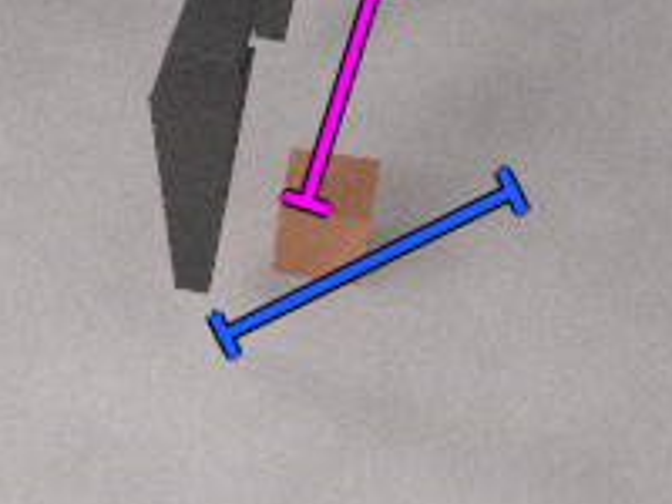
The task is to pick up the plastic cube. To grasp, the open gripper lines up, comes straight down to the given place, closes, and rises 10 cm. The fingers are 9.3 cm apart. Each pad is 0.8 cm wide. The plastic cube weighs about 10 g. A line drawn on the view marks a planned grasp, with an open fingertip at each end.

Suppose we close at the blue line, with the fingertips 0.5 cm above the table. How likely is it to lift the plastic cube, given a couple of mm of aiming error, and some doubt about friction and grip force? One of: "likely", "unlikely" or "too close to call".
unlikely
